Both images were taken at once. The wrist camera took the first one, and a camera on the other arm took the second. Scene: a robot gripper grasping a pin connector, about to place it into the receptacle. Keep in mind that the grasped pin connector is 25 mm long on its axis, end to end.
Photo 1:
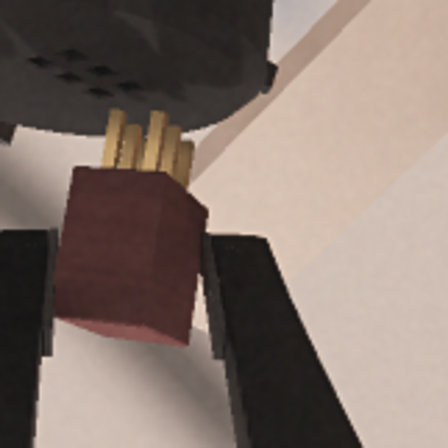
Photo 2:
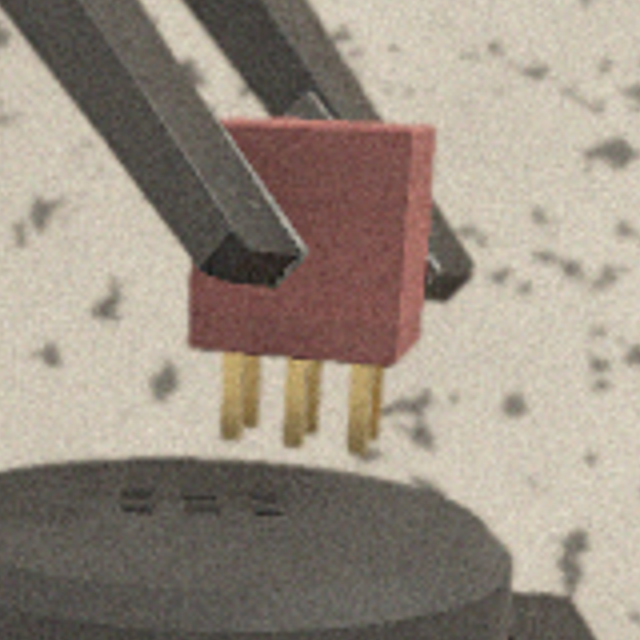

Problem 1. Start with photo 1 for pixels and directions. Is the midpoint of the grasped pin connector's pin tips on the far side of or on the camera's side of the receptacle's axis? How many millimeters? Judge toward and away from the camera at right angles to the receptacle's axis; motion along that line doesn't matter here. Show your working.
Photo 1: leading end at (154, 127), receptacle at (85, 75)
Photo 2: leading end at (300, 439), receptacle at (202, 502)
Let g be the gap along the axis, d the offset away from photo 1's camera, and s the offset to the right in photo 1
s ≈ 8.7 mm
In photo 1 it looks 4.9 mm out along the axis: 0.93 g + 0.36 d - 0.01 s = 4.9
In photo 2 it looks 7.7 mm across the axis (right is positive): 0.77 d + 0.64 s = 7.7
Solving: g = 4.3 mm, d = 2.8 mm
So: 2.8 mm to the far side
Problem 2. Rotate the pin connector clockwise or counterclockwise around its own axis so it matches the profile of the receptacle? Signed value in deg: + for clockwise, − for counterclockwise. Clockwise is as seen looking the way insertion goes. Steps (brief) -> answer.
Across its leading end, its midline runs from (128, 126) to (180, 128)
Matched to the receptacle, that would run from (133, 128) to (176, 125)
So it's rolled about 19° clockwise
So: -19
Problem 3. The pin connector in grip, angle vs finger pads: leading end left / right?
Right
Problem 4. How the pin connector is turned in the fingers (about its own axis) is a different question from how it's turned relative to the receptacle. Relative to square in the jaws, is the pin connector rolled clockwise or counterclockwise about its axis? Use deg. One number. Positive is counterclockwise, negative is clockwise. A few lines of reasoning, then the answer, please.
Across its leading end, its midline runs from (128, 126) to (180, 128)
Square in the fingers, that would run from (126, 122) to (181, 131)
So it's rolled about 23° counterclockwise
So: 23
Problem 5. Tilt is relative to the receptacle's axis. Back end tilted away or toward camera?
away
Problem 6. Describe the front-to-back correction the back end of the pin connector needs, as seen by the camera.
Leaning toward the camera
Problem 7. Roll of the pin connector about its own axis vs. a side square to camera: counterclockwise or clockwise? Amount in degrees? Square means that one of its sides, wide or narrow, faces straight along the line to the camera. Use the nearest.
22 deg counterclockwise
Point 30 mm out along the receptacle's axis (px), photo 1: (51, 328)
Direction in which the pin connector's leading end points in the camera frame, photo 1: [0.16, -0.97, 0.20]
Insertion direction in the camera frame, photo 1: [0.12, -0.96, 0.23]
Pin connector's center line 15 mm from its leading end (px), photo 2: (311, 251)
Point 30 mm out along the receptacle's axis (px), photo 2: (216, 104)
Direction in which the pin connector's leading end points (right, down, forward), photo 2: [-0.03, 0.96, 0.29]
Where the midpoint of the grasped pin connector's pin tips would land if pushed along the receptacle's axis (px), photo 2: (298, 492)
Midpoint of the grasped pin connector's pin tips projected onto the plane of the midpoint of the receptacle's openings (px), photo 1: (158, 92)
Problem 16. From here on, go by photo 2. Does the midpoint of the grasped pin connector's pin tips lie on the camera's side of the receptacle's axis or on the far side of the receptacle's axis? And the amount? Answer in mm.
5.2 mm to the far side
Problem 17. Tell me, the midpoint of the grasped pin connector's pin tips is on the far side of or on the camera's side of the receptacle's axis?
Far side
